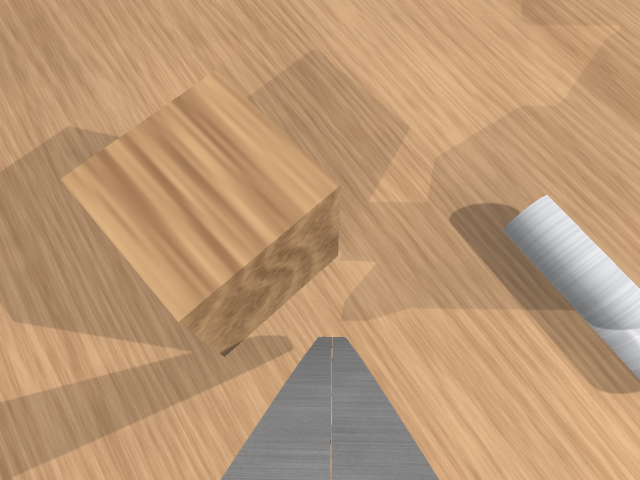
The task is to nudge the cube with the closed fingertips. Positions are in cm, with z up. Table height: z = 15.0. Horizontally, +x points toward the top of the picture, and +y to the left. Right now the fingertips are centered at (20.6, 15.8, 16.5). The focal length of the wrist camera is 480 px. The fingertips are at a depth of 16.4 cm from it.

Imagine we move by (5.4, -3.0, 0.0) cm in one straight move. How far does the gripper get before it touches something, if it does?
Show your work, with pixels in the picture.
Path of the gripper's tip: (332, 342) to (410, 200)
Height above the table: 1.5 cm to 1.5 cm
Nothing is in the way.
Answer: All the way
